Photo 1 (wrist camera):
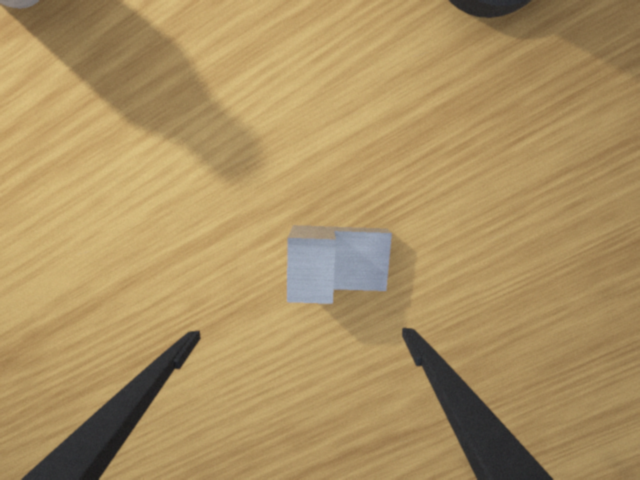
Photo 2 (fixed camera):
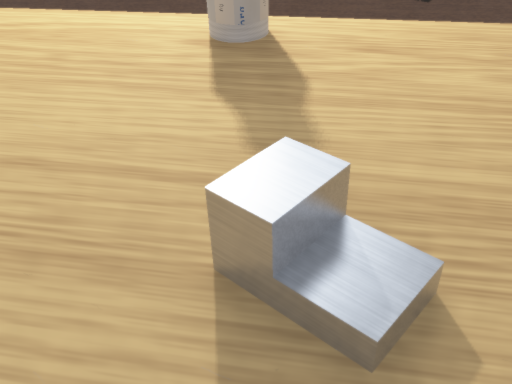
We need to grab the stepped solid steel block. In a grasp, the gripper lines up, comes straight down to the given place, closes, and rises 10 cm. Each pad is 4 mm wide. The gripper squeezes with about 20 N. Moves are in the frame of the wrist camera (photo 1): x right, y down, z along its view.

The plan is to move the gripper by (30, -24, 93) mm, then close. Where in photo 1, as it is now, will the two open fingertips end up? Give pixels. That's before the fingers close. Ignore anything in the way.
(286, 265) and (408, 263)

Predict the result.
It's held firmly, and lifts cleanly.

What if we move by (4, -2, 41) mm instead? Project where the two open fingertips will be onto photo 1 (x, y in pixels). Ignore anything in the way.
(234, 310) and (390, 308)

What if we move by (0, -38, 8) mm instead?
(206, 251) and (397, 248)

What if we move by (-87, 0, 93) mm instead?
(135, 296) and (257, 295)
